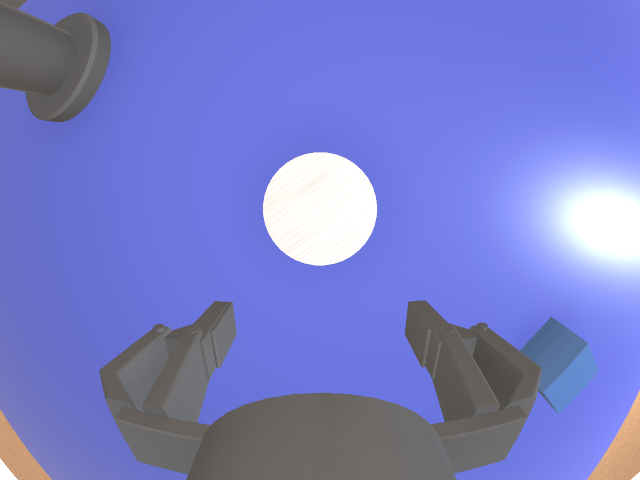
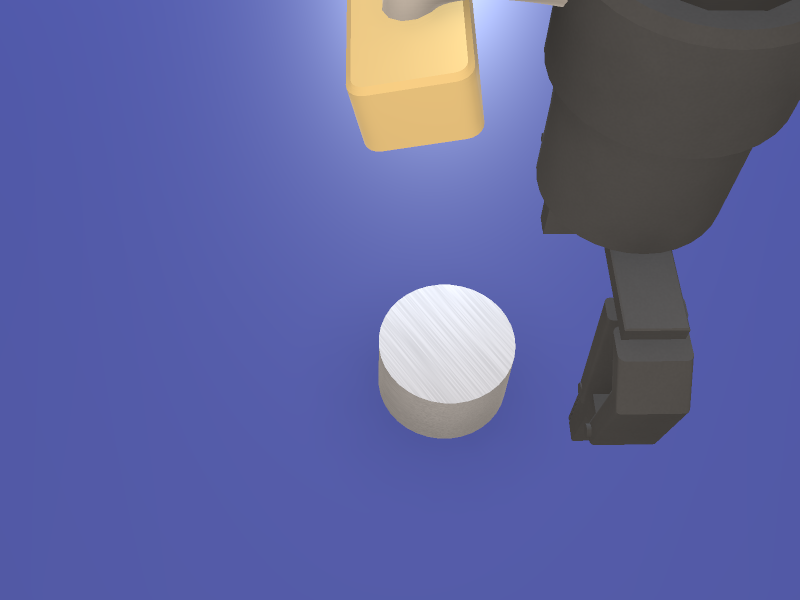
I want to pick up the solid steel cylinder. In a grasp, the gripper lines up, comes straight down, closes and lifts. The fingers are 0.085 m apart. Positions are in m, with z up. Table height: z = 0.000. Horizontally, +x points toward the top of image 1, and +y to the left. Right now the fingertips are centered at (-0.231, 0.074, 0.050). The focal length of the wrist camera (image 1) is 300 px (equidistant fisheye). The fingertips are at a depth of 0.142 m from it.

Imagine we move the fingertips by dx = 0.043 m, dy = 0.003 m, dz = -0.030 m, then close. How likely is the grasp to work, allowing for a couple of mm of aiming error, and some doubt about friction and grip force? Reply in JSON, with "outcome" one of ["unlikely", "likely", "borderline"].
{"outcome": "likely"}
